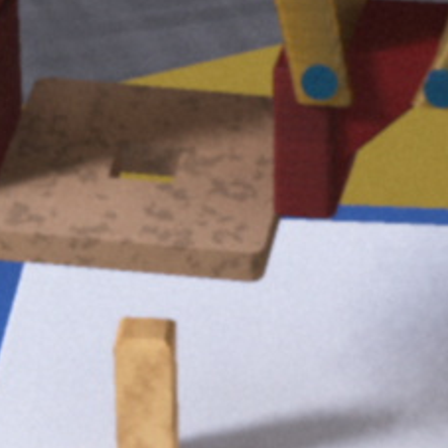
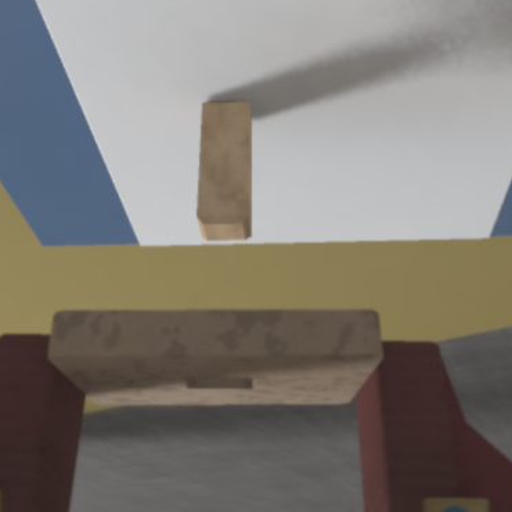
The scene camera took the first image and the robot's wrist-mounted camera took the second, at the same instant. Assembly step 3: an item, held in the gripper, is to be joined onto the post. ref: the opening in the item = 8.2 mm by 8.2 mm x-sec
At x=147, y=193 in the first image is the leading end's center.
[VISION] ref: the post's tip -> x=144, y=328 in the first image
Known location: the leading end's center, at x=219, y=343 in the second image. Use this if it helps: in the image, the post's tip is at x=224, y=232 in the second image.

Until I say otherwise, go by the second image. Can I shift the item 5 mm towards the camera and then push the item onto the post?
Not yet. That move goes the wrong way. Tilt the item's tail end 6° towards the camera, pivoting on its leading end. Roll it 4° counterclockwise, as seen from its tail end. Shift the item 5 mm away from the camera. Then slide it straight on.
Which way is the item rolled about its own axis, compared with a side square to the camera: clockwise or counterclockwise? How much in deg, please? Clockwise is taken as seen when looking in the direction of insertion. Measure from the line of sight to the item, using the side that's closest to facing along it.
Counterclockwise, 1°
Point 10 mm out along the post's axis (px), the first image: x=142, y=259
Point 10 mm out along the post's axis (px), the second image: x=222, y=302
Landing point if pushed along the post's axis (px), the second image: x=223, y=218
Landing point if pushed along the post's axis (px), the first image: x=150, y=309
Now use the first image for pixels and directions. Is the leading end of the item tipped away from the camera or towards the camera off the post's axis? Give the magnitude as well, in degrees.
Away, 6°
